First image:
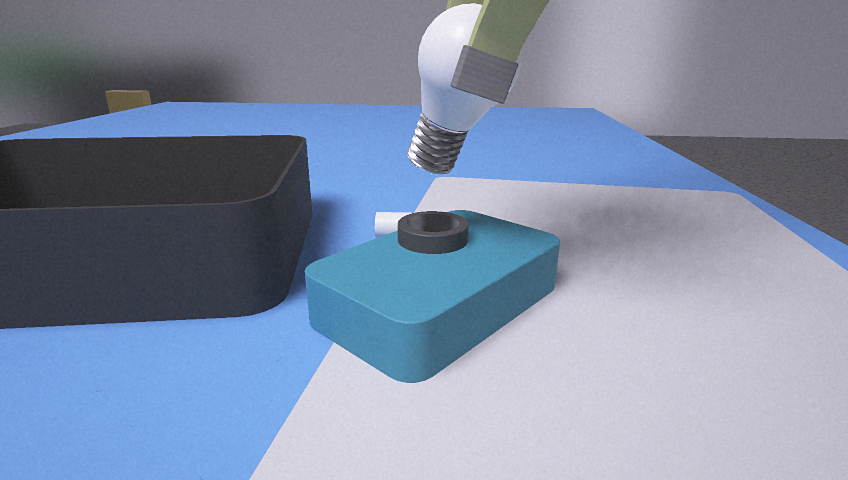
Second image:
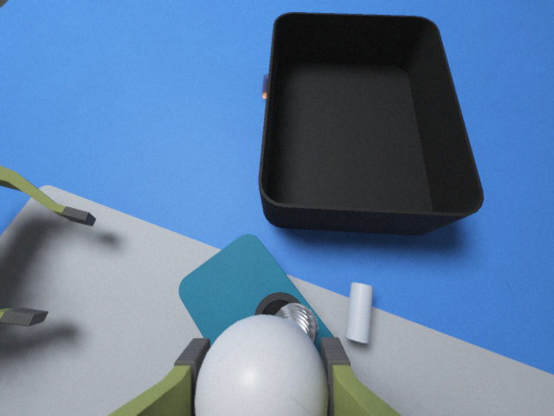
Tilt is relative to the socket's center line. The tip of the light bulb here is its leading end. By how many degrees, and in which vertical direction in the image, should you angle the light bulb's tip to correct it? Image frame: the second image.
16° down

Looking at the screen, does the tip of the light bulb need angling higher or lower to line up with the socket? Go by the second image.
Lower

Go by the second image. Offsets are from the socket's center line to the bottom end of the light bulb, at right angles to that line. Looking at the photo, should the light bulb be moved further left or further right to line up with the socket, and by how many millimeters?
Further left, 9.7 mm

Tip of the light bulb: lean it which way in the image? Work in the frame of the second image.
Left

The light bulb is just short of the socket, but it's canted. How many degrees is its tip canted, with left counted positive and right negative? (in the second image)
-17°
